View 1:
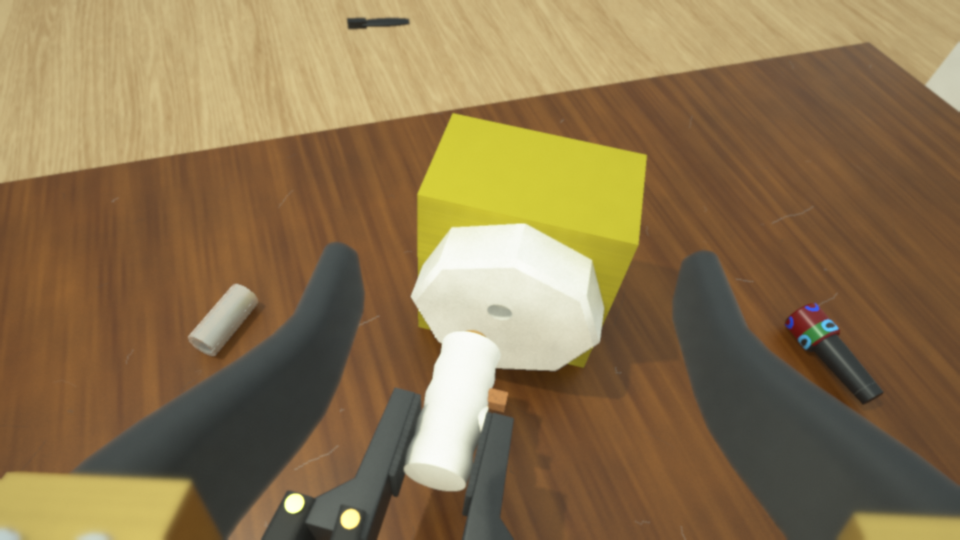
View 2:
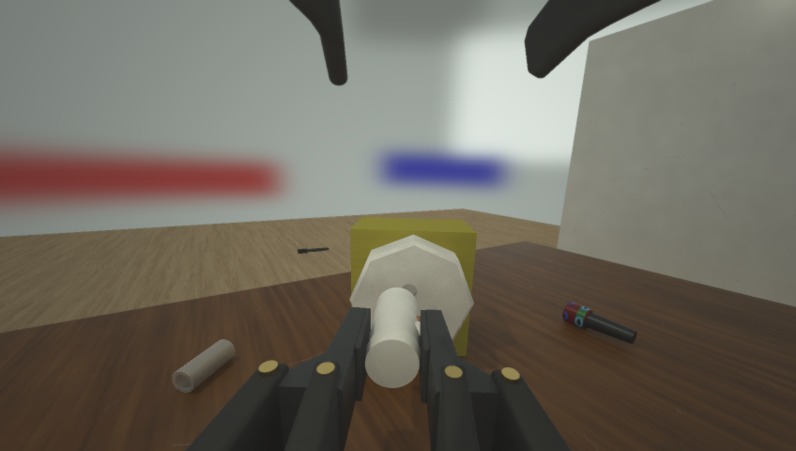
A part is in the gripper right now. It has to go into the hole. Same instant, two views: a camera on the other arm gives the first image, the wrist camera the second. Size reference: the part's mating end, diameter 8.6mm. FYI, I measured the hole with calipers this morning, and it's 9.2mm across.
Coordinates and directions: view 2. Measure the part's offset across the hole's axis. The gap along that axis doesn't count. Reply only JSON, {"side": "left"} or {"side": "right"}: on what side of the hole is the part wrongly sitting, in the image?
{"side": "left"}

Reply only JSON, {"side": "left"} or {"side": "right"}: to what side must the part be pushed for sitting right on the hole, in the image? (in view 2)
{"side": "right"}

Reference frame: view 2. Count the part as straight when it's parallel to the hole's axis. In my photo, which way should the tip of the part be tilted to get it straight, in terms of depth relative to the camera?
Toward the camera

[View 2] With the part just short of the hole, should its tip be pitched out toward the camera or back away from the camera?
Out toward the camera
